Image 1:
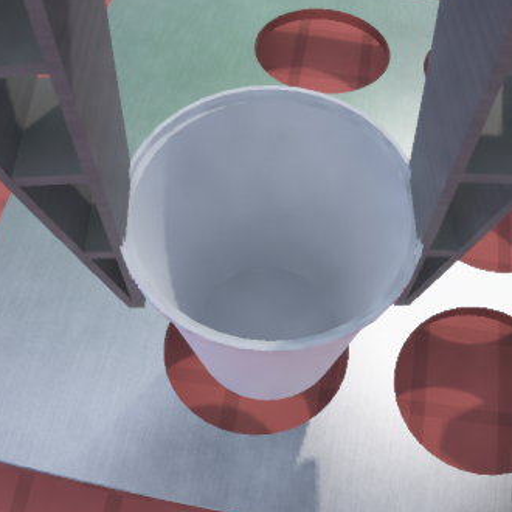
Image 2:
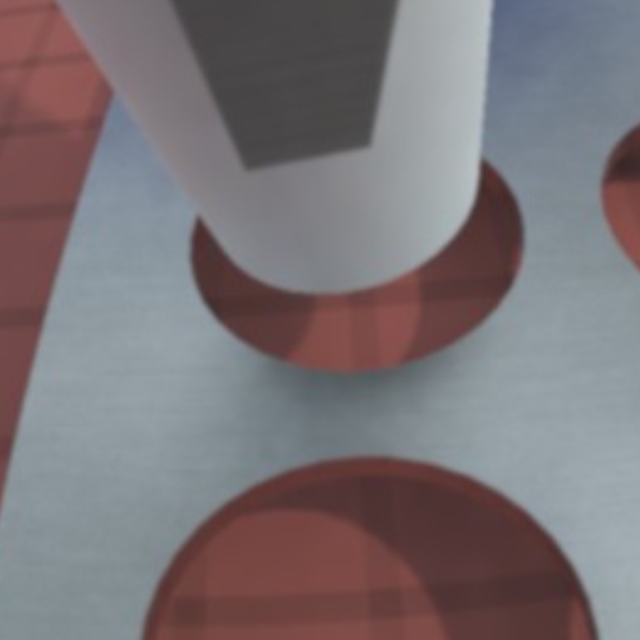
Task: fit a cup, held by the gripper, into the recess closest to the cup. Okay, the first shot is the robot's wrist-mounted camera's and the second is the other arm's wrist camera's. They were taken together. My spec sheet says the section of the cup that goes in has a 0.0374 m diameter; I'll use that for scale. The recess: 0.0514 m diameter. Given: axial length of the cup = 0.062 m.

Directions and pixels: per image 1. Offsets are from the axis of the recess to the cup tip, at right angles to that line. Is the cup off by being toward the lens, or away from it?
Toward the lens, 1.5 mm.

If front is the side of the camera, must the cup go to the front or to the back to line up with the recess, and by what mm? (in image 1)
To the back, 1.5 mm.

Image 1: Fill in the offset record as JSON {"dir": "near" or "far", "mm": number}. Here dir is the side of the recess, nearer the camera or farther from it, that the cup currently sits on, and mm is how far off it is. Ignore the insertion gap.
{"dir": "near", "mm": 1.5}

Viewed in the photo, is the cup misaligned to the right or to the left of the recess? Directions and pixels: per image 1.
Right

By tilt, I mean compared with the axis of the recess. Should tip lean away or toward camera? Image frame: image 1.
toward

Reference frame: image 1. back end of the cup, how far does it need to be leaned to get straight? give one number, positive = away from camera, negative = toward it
+6°

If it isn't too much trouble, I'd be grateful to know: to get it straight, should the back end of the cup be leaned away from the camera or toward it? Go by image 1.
Away
